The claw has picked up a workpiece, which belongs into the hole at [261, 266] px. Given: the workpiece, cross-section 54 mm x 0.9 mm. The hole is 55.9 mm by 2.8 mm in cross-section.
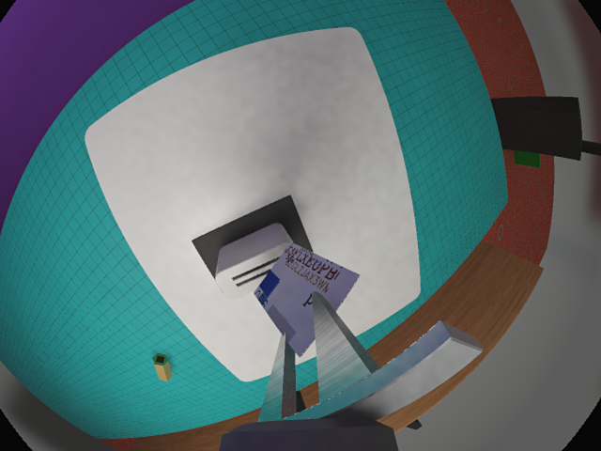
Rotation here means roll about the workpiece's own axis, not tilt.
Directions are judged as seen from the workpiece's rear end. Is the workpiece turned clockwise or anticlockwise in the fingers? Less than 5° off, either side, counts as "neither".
Clockwise
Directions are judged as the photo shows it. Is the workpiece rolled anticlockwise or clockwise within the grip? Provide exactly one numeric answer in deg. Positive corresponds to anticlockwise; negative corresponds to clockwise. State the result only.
-14
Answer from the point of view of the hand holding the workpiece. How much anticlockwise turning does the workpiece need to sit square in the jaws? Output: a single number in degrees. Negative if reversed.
14
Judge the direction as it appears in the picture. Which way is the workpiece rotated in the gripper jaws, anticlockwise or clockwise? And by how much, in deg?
14° clockwise
